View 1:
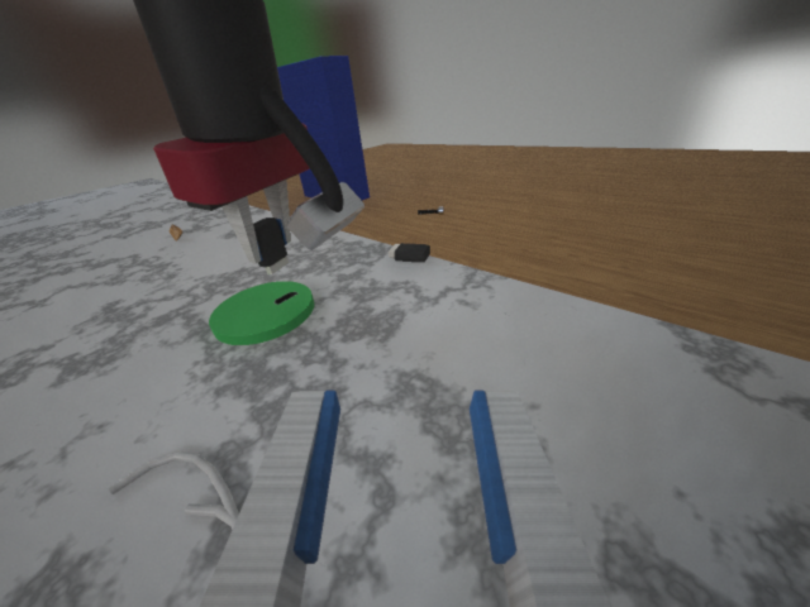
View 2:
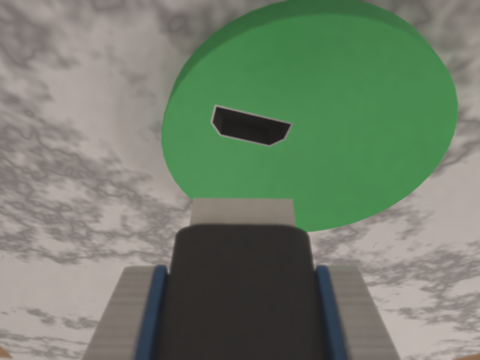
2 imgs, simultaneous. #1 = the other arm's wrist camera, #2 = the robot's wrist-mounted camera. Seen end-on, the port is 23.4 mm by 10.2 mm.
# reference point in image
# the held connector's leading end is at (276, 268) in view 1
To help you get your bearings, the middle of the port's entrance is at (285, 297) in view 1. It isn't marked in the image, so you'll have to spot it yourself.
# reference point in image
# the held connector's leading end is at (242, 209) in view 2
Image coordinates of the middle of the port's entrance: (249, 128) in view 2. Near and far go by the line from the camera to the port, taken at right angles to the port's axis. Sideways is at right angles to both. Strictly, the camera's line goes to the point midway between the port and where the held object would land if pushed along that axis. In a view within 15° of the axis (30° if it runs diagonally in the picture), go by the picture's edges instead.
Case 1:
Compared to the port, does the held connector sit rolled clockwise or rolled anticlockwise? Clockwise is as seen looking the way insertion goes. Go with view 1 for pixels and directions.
Anticlockwise
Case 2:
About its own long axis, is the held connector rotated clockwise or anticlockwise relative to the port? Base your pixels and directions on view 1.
Anticlockwise
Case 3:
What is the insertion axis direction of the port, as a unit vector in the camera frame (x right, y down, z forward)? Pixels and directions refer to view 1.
[0.10, 0.84, 0.54]
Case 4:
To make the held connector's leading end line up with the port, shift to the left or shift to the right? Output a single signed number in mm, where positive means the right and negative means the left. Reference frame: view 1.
-1.3
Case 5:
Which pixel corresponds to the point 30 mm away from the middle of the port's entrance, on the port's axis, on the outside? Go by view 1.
(276, 270)
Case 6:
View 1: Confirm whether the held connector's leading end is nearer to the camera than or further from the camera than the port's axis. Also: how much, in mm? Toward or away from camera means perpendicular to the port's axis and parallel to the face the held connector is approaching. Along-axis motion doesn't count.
0.5 mm further
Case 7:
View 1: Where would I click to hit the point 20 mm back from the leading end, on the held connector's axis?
(269, 248)
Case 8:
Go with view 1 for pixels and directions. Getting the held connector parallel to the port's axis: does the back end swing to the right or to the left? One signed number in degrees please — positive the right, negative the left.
1
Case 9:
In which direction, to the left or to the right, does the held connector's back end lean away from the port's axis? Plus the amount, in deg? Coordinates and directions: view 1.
1° left
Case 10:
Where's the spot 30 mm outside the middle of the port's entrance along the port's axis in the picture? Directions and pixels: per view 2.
(248, 205)
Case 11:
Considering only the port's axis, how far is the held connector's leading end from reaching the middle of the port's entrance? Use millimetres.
31.6 mm
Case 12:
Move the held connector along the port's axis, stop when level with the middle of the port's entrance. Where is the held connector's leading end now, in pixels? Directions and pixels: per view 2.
(245, 127)
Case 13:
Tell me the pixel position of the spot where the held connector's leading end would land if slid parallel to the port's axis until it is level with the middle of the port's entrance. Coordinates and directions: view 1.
(286, 296)
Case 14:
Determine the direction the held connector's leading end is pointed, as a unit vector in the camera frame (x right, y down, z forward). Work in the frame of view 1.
[0.11, 0.83, 0.55]
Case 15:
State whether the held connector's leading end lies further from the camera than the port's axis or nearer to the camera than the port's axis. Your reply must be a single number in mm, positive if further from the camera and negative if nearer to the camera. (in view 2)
-0.4
